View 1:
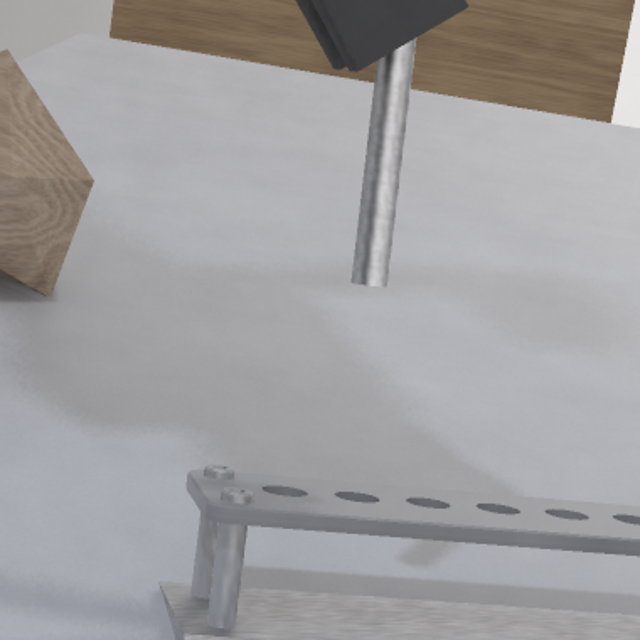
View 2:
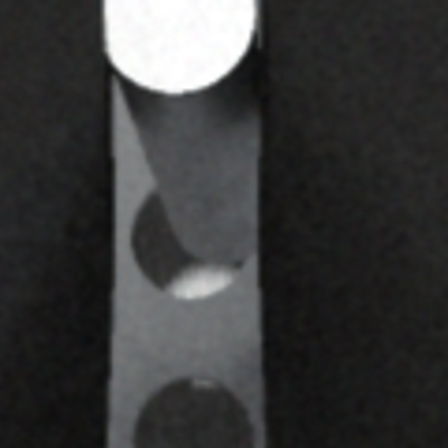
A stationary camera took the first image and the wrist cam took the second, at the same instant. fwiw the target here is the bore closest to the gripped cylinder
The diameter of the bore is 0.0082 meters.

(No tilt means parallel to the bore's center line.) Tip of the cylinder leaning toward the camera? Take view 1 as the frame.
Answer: Yes

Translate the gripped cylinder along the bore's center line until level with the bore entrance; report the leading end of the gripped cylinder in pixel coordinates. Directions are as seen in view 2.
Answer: (217, 287)

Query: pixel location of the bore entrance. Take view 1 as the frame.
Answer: (357, 497)

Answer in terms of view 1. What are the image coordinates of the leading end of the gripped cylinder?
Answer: (369, 284)

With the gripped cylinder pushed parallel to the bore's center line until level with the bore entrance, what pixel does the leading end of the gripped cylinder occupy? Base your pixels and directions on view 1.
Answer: (340, 497)

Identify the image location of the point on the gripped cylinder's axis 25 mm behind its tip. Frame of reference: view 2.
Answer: (207, 141)

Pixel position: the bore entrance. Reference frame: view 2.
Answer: (190, 236)

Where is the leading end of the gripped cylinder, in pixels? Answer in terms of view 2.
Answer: (223, 208)

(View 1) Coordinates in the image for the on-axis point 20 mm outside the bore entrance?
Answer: (371, 387)

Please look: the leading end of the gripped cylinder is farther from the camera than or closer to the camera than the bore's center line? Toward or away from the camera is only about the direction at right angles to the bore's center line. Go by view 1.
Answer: closer

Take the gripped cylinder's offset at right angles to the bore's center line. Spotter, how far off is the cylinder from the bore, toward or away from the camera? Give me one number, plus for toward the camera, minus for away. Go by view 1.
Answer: +2.6 mm

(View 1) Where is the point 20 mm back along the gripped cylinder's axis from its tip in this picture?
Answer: (382, 170)

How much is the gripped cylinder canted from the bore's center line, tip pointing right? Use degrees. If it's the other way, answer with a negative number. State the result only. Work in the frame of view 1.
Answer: 0.9

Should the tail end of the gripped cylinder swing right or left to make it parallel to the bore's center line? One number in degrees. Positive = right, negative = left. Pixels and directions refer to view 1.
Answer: 0.9
